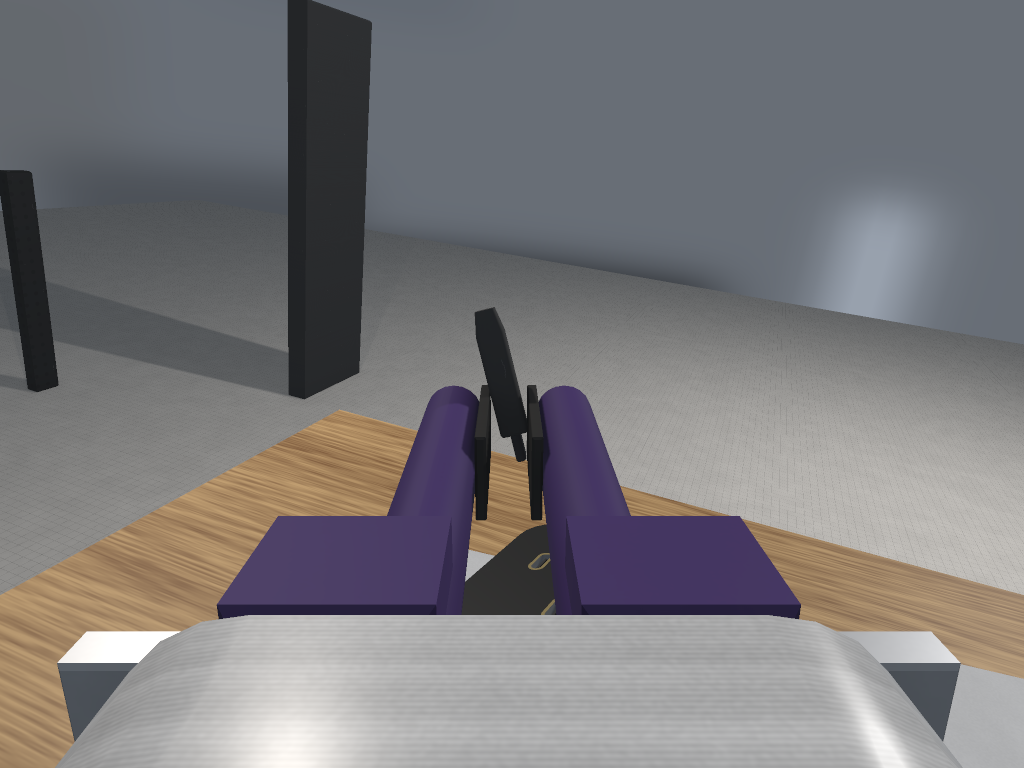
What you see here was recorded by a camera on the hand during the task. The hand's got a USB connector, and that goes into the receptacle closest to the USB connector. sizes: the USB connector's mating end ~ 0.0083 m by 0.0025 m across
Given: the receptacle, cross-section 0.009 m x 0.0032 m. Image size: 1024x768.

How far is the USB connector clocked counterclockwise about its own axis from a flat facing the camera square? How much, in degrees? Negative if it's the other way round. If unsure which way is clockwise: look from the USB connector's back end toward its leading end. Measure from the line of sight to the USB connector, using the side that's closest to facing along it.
-3
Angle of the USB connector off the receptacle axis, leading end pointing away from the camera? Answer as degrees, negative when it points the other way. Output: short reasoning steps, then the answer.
Leading end at (521, 457)
30 mm back along its center line: (492, 342)
If it were straight, that would be at (508, 340)
The difference has a component of 1.6 px away from the camera
At about 0.66 px/mm, that's 1.6 / 0.66 = 2.4 mm
Its back end leans asin(2.4 / 30) = 5° that way, so its leading end points toward the camera
=> -5
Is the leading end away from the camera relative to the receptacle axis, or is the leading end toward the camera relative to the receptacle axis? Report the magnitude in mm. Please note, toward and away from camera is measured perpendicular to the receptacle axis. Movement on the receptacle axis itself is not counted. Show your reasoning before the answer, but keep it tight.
Leading end at (521, 457), receptacle at (555, 608)
Gap along the axis ≈ 41.6 mm
Pushed straight in, it lands at (537, 605)
Its miss has a component of 4.2 px away from the camera
Scale that way ≈ 2.05 px/mm
Offset = 4.2 / 2.05 = 2.0 mm
=> Away, 2.0 mm
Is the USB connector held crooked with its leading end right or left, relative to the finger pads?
Right
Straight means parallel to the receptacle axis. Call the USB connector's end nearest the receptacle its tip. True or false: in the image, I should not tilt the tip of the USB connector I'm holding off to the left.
False
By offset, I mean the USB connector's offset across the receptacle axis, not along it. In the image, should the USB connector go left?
No
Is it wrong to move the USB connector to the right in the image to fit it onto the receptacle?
No
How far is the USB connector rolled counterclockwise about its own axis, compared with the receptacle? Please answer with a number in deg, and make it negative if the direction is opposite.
30
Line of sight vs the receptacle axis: 59 degrees
